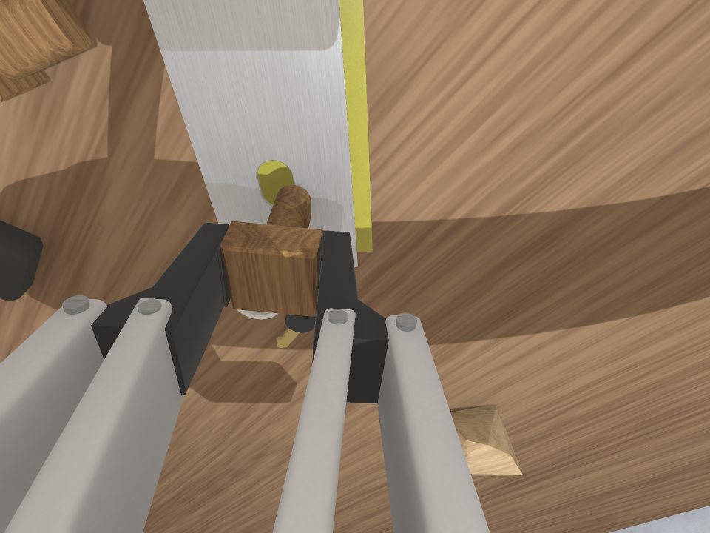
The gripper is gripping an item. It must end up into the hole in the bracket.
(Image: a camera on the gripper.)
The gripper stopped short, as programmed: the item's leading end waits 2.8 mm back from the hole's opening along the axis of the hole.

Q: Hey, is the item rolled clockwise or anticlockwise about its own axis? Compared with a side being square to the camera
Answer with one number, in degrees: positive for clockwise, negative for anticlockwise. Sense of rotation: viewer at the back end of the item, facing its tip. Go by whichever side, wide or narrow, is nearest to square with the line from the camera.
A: -15
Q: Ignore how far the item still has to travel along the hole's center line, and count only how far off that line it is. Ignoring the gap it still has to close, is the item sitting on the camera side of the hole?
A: No
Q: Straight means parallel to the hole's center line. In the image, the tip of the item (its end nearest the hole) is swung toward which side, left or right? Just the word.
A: right
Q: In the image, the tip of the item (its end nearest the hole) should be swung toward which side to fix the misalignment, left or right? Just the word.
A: left
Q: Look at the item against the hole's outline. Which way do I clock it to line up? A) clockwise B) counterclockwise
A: B
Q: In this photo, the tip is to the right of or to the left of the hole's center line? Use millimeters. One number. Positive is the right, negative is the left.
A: 8.5
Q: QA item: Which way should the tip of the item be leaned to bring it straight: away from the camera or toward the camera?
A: The tip should be leaned 4° away from the camera.
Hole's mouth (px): (276, 185)
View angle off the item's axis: 36°
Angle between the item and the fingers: 10°
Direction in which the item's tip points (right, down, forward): [0.05, -0.68, 0.73]
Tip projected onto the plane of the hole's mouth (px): (295, 203)
